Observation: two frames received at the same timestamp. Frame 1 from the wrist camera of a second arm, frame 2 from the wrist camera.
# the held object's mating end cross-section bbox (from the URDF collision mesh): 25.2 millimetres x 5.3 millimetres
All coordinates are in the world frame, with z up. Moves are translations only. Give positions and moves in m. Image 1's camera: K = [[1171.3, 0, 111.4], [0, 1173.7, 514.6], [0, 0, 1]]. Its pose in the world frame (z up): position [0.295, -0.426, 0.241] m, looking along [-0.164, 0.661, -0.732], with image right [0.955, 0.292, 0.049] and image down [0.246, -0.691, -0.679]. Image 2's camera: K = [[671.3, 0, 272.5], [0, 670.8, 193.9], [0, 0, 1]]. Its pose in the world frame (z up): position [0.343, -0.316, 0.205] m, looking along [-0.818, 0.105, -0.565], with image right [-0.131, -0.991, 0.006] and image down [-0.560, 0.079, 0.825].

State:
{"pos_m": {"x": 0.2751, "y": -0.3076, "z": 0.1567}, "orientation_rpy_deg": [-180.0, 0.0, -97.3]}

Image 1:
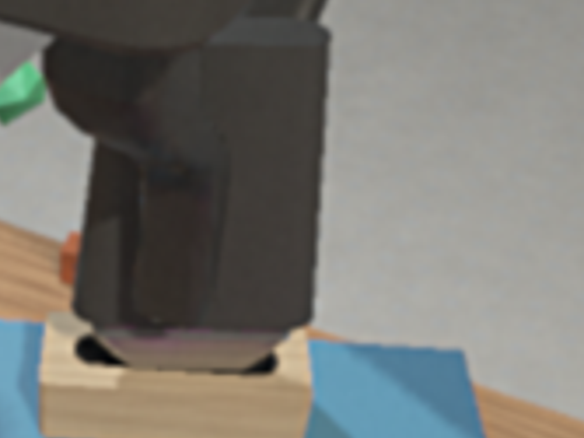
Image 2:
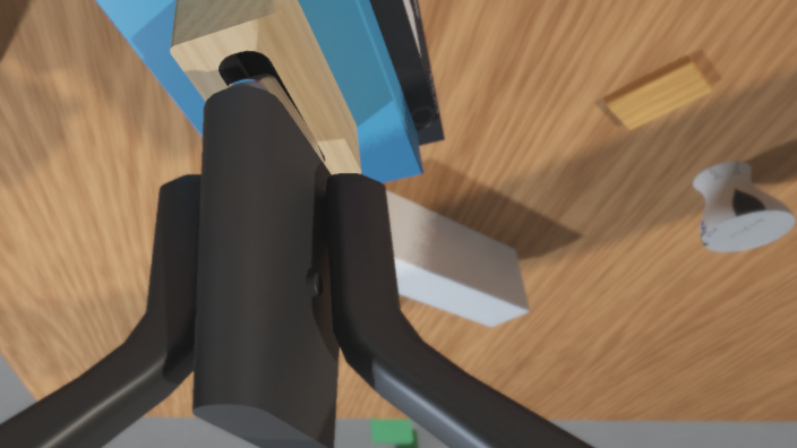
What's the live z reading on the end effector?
0.1567 m
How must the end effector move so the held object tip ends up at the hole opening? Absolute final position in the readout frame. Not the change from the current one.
{"x": 0.2733, "y": -0.3063, "z": 0.1564}
